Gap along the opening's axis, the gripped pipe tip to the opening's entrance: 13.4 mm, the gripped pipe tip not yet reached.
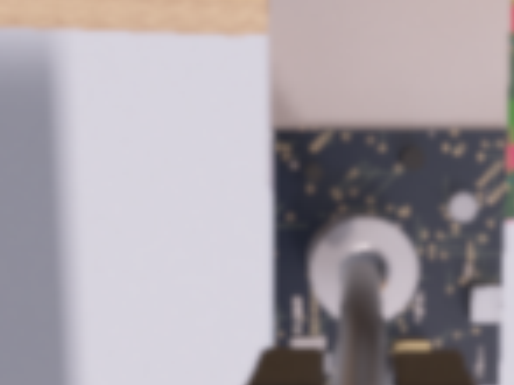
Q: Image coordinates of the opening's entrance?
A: (364, 272)
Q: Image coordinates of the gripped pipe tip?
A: (361, 280)
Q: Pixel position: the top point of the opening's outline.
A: (364, 249)
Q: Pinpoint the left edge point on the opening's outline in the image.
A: (342, 272)
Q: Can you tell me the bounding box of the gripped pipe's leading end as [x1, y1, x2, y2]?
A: [342, 261, 380, 299]
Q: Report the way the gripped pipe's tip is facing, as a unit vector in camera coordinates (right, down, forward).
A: [0.00, -0.20, 0.98]
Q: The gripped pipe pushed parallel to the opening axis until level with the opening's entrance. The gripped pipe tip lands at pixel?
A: (354, 270)
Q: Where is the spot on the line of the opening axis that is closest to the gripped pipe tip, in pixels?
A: (371, 282)
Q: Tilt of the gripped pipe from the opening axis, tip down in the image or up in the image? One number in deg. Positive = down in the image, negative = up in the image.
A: 0
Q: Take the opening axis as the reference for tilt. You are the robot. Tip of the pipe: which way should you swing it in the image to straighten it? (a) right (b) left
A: b
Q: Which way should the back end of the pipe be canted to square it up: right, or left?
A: It should be canted right.
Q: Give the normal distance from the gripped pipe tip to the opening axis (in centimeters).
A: 0.23 cm
